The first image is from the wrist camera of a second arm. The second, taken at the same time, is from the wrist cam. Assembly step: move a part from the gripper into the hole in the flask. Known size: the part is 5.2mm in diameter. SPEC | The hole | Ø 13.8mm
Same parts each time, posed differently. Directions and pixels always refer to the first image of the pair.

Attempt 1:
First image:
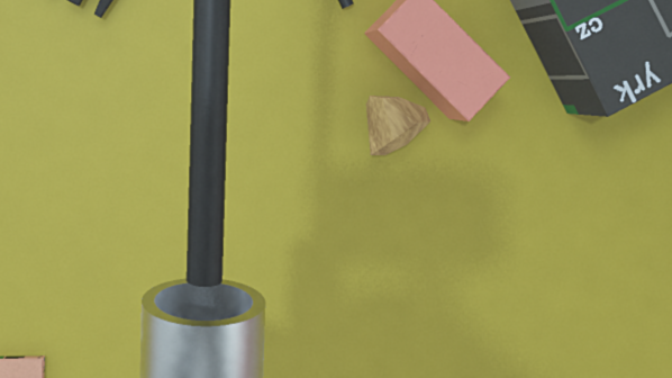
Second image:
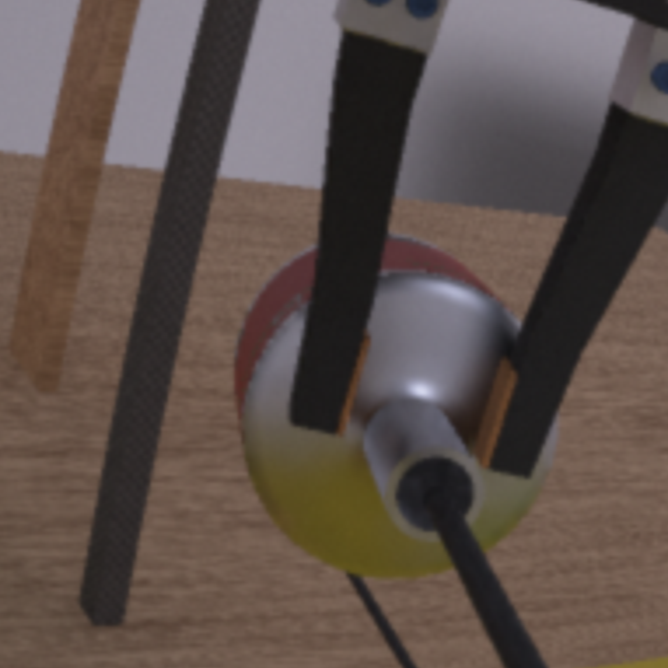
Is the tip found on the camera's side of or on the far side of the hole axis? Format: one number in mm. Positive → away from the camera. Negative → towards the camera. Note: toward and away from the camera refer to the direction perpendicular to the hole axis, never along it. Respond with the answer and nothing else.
0.0
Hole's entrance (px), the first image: (203, 300)
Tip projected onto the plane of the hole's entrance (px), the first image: (203, 300)

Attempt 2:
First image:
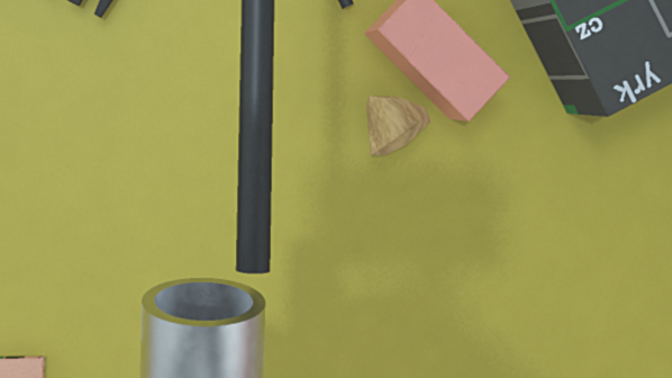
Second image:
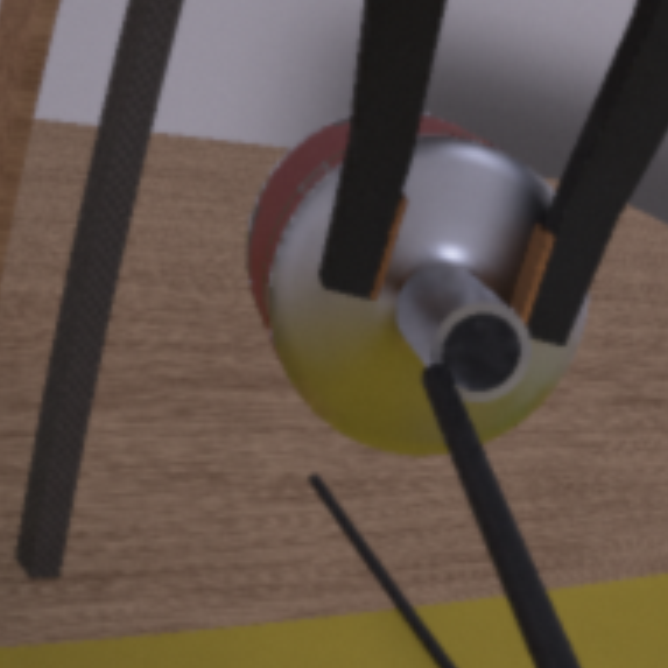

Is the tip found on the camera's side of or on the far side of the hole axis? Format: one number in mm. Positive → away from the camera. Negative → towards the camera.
5.6
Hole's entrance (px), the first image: (203, 300)
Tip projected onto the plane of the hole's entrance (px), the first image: (252, 287)

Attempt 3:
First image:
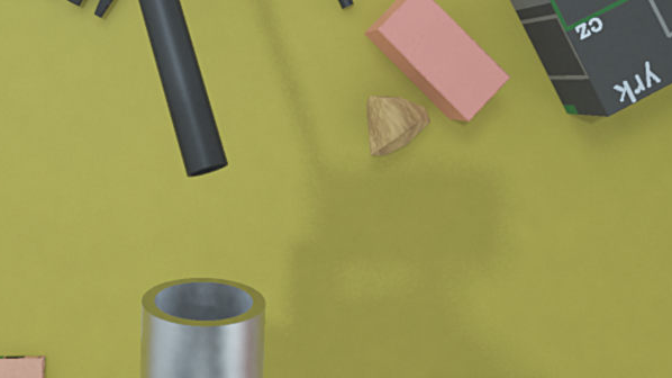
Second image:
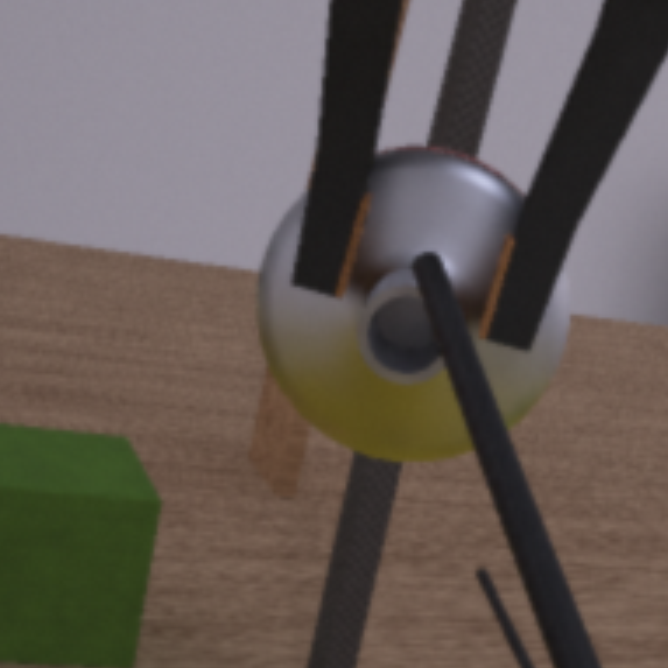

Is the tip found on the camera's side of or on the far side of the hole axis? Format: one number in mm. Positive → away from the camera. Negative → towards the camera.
-14.8
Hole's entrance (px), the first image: (203, 300)
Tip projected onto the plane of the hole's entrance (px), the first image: (202, 348)
